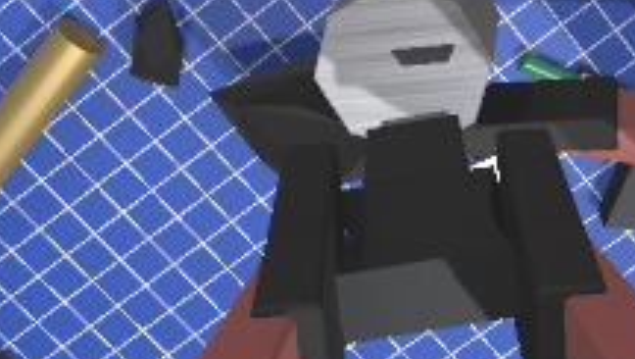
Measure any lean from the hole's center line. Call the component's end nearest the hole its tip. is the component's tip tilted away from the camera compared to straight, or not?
yes

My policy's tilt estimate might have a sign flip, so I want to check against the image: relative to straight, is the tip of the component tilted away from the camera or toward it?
The tip is tilted away from the camera.

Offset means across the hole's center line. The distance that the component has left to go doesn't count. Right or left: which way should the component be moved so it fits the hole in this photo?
left

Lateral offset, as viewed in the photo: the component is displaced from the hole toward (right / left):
Right

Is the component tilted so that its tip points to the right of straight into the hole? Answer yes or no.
no

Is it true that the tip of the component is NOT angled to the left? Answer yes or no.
no
